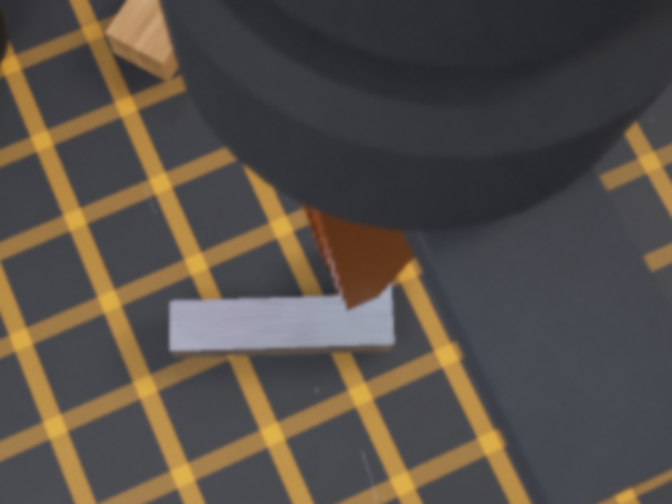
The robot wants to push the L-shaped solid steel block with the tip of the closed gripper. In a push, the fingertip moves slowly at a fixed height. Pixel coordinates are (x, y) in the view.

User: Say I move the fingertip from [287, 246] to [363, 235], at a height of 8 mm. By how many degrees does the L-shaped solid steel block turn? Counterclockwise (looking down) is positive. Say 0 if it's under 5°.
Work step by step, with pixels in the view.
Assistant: In the view, it goes mostly right.
The center of mass is at [301, 312].
The push's line passes above the center of mass.
Pushing right, above the center of mass, turns it clockwise.
Answer: -17
